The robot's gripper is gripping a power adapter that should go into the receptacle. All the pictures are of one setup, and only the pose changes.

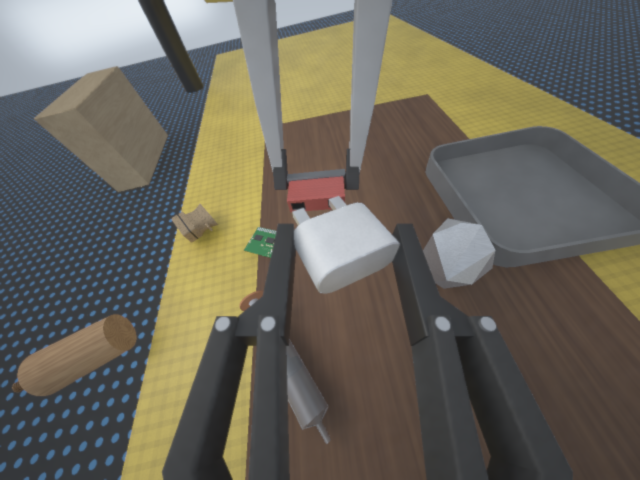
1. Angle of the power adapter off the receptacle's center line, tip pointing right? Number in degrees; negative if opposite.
-26

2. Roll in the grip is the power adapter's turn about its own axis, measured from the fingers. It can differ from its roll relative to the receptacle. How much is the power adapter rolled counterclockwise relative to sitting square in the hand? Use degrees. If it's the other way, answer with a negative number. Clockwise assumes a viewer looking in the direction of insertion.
1
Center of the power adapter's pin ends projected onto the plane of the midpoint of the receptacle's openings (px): [316, 197]
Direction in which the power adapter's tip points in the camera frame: [-0.44, -0.70, 0.56]

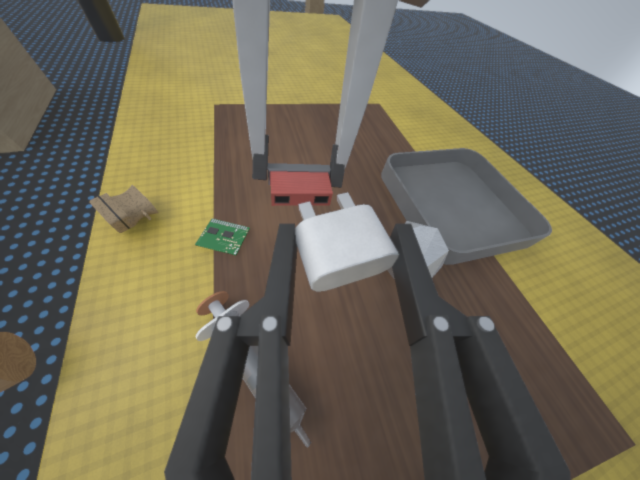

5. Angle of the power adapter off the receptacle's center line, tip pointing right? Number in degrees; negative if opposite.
-10

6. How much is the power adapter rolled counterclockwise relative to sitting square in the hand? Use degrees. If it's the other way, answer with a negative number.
-1
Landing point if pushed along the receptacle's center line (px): [322, 195]
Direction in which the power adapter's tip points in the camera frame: [-0.31, -0.81, 0.50]

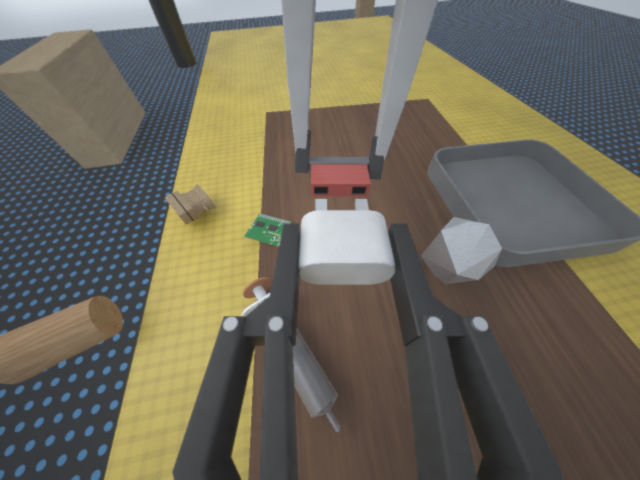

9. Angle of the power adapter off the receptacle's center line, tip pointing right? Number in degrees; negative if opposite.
0

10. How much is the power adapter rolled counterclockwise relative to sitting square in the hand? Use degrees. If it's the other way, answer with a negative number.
0
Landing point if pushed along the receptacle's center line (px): [340, 190]
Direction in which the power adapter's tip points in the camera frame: [0.00, -0.81, 0.58]

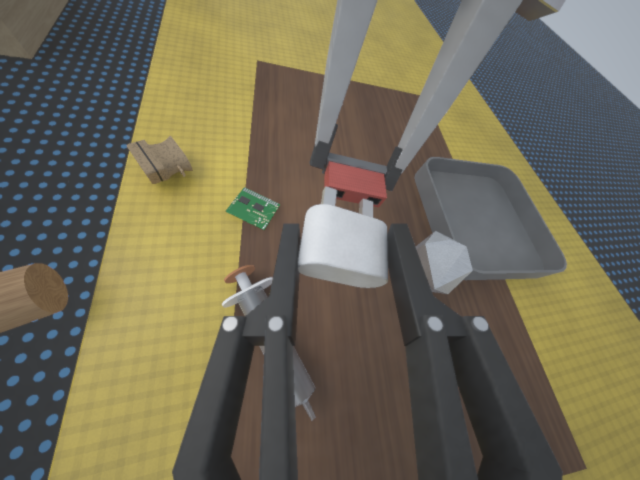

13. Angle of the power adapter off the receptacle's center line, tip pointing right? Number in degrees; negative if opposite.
5

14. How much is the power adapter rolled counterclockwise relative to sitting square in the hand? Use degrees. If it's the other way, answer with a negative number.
-20
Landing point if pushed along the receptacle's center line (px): [348, 193]
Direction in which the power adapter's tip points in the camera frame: [0.11, -0.89, 0.44]

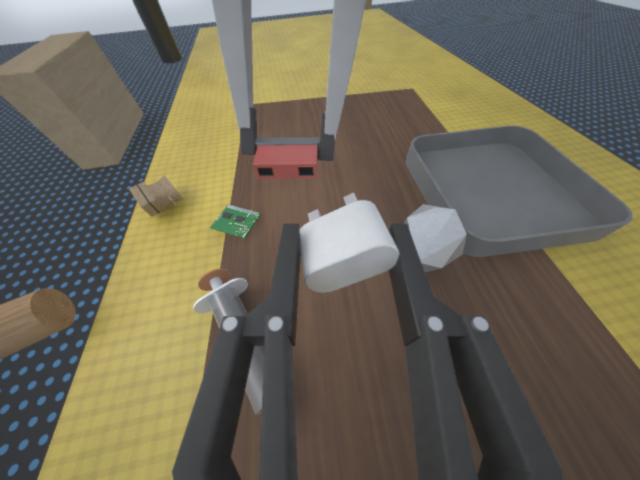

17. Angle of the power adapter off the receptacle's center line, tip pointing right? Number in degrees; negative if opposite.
-8

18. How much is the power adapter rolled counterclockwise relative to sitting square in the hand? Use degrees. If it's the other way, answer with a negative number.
24
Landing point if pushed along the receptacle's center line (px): [330, 192]
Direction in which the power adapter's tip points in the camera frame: [-0.16, -0.73, 0.67]
